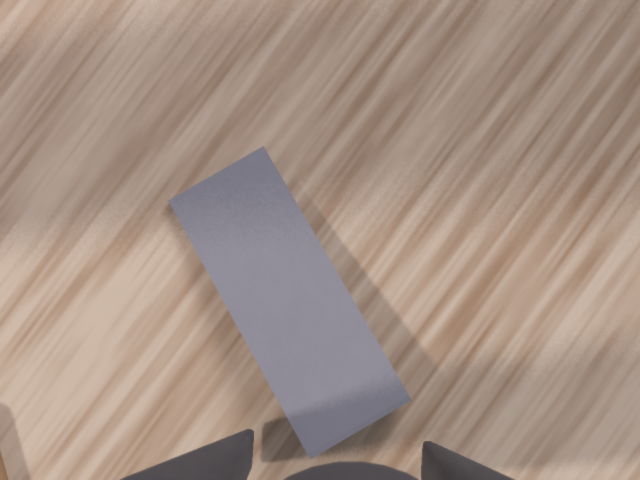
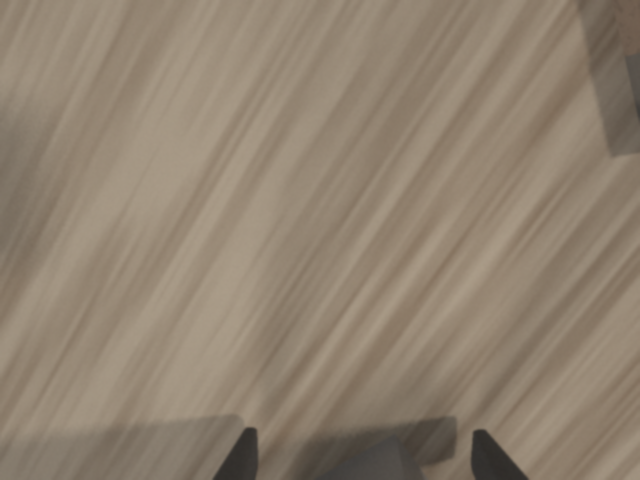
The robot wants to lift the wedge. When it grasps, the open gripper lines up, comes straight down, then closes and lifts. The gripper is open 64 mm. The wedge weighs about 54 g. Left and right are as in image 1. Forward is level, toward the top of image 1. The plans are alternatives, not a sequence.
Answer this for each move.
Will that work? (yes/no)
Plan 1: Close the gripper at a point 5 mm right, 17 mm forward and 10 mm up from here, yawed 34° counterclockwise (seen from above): yes
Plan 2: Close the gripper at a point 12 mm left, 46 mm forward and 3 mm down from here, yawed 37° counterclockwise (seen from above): yes
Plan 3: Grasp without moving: no
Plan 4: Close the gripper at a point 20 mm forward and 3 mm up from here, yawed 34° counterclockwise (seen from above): yes
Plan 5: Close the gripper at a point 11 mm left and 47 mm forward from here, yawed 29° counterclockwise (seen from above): yes
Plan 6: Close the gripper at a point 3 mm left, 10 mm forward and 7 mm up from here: no
